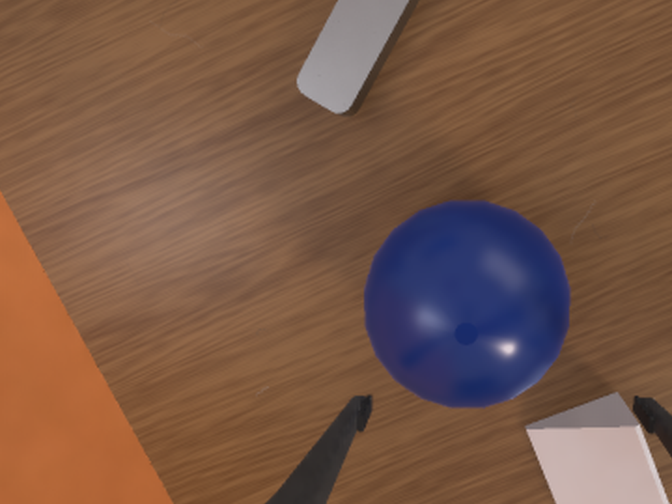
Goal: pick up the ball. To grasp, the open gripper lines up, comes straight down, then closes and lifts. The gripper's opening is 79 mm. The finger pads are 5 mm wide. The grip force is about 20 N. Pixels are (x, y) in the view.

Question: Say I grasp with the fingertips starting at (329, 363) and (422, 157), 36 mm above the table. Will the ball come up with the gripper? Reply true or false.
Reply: false
